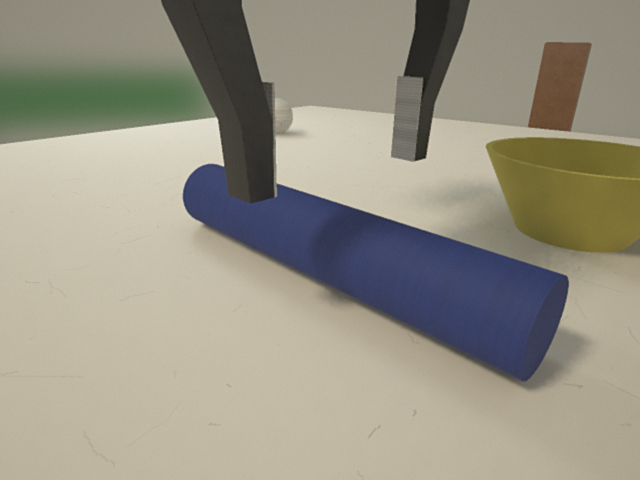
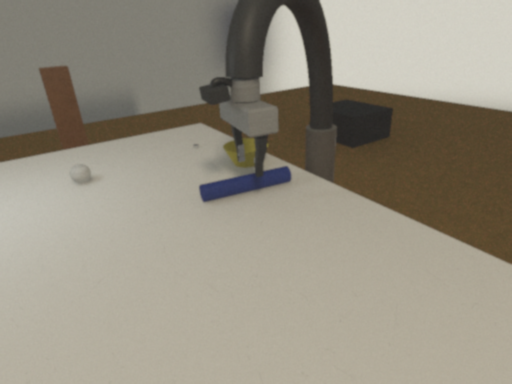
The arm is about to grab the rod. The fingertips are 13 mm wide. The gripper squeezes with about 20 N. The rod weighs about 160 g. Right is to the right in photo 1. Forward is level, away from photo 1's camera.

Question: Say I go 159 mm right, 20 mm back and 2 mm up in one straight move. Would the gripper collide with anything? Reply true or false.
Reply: false
